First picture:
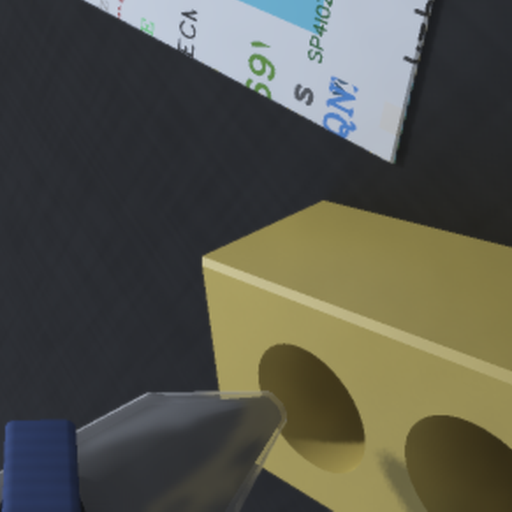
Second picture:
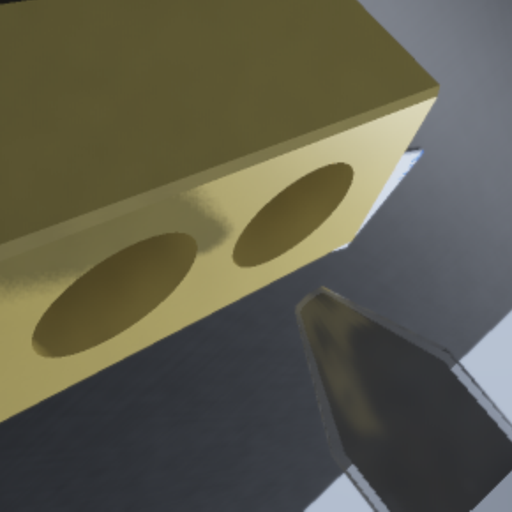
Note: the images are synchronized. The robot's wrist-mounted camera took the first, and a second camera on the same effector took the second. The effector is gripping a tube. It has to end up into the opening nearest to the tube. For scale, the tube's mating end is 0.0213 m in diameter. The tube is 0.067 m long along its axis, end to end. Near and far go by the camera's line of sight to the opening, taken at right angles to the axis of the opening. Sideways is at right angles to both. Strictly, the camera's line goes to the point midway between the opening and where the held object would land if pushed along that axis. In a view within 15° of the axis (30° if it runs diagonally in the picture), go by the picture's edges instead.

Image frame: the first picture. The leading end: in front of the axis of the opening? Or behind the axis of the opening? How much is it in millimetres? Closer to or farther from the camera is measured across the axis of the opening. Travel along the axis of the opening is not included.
6.4 mm in front

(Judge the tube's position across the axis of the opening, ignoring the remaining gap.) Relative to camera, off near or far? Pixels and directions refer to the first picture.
Near

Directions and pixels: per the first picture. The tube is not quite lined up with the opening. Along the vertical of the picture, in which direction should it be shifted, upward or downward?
Downward

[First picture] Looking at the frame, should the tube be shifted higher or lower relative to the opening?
Lower

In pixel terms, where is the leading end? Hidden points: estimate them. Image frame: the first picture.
(273, 408)

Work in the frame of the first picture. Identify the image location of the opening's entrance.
(308, 407)

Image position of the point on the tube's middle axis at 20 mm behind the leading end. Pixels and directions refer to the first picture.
(176, 466)

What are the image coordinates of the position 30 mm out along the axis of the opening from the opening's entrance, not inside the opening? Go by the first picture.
(171, 492)

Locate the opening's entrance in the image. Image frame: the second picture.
(295, 215)

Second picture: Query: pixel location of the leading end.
(309, 299)

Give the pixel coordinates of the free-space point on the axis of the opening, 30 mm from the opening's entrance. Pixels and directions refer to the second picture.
(425, 370)

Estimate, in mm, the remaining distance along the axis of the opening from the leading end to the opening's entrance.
10.4 mm

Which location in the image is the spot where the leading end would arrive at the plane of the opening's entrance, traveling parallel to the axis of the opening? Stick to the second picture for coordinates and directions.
(267, 248)

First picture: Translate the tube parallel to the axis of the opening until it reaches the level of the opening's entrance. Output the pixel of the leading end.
(319, 380)

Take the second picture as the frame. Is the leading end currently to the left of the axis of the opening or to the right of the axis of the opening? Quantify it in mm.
6.2 mm left
